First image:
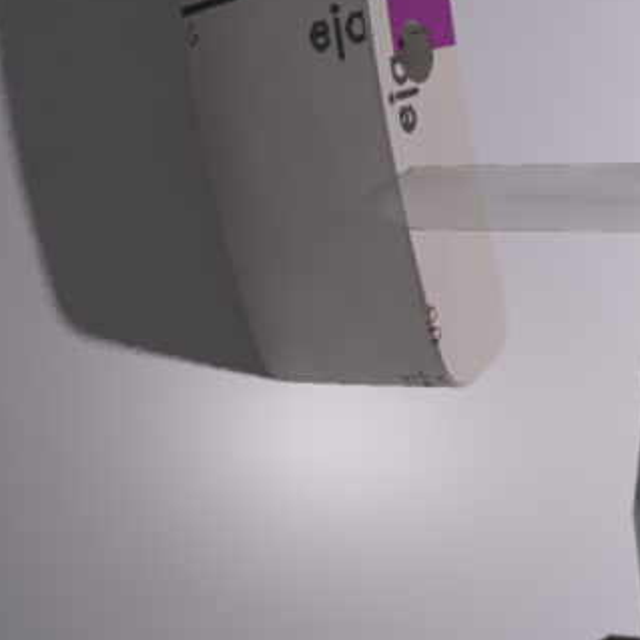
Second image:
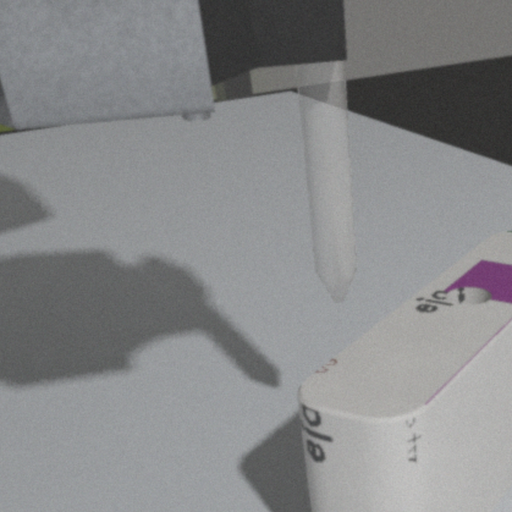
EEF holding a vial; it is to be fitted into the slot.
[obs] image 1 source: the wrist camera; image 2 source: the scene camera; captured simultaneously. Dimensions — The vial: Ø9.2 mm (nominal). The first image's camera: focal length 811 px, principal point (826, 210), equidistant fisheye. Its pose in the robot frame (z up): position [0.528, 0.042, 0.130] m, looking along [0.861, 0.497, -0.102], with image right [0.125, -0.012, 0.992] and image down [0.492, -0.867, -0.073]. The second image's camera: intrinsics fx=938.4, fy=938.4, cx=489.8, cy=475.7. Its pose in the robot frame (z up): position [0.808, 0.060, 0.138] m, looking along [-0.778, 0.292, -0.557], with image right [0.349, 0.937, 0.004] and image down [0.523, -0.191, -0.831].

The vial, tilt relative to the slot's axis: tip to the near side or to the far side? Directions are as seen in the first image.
Near side
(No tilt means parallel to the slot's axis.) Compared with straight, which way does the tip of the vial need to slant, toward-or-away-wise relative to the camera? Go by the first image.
Away from the camera
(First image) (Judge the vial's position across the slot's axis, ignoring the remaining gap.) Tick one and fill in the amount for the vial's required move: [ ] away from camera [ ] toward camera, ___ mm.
Away from camera, 21.4 mm
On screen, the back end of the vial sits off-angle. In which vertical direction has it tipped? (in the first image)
Down
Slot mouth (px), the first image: (416, 52)
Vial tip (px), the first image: (369, 198)
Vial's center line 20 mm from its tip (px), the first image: (488, 197)
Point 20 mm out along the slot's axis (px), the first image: (517, 34)
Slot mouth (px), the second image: (468, 295)
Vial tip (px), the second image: (338, 300)
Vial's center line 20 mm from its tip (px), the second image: (332, 217)
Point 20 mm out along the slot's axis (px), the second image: (468, 211)
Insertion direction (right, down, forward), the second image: [0.00, 0.83, 0.56]
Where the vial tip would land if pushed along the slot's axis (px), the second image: (339, 309)
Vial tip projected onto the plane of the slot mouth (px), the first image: (357, 199)
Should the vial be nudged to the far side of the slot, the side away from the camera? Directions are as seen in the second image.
Yes
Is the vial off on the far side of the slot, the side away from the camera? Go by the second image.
No
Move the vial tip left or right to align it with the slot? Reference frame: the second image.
Right
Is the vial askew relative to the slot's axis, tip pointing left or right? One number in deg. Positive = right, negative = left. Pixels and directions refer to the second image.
-1
